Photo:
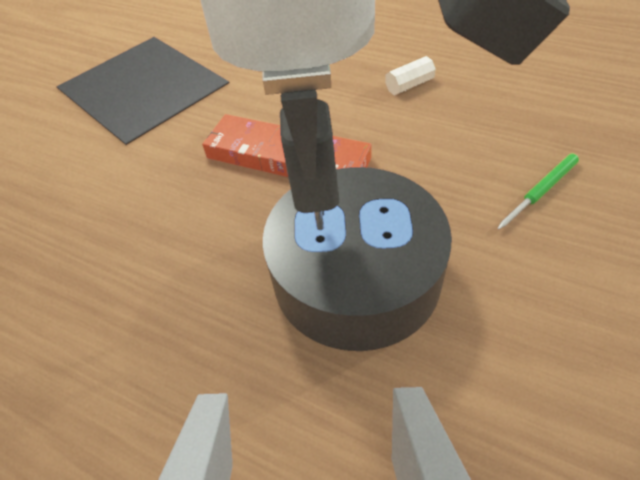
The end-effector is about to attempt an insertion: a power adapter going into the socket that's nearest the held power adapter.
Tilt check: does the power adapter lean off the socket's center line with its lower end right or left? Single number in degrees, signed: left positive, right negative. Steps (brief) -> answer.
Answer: Lower end at (319, 215)
20 mm back along its center line: (315, 189)
If it were straight, that would be at (316, 190)
The difference has a component of 1.2 px left
At about 1.93 px/mm, that's 1.2 / 1.93 = 0.6 mm
Its tail end leans asin(0.6 / 20) = 2° that way, so its lower end points right
Answer: -2
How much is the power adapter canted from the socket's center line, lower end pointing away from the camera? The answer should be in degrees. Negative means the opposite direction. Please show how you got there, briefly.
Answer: Lower end at (319, 215)
20 mm back along its center line: (315, 189)
If it were straight, that would be at (316, 190)
The difference has a component of 1.4 px farther from the camera
At about 1.4 px/mm, that's 1.4 / 1.4 = 1.0 mm
Its tail end leans asin(1.0 / 20) = 3° that way, so its lower end points closer to the camera
Answer: -3
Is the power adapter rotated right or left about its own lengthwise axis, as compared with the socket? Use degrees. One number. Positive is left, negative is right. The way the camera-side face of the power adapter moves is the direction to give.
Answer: -3
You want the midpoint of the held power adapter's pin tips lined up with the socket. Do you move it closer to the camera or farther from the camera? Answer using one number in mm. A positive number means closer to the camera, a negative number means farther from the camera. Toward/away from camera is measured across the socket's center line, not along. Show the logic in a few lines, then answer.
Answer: Lower end at (319, 215), socket at (319, 226)
Gap along the axis ≈ 15.6 mm
Pushed straight in, it lands at (321, 232)
Its miss has a component of 6.9 px closer to the camera
Scale that way ≈ 1.34 px/mm
Offset = 6.9 / 1.34 = 5.1 mm
Answer: -5.1
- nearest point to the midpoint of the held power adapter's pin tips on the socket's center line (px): (318, 208)
